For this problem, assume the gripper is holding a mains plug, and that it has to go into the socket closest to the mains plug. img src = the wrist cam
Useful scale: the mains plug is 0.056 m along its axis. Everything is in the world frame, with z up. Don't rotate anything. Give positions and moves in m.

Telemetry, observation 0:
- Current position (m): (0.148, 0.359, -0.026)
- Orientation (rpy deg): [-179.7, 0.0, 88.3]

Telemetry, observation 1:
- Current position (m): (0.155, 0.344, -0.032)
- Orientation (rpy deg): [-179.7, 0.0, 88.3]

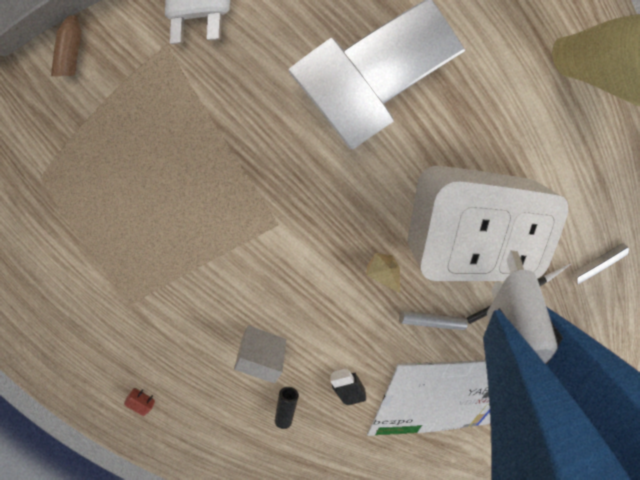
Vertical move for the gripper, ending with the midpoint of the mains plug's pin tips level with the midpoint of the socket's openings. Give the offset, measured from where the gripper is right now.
(0.000, 0.000, -0.030)
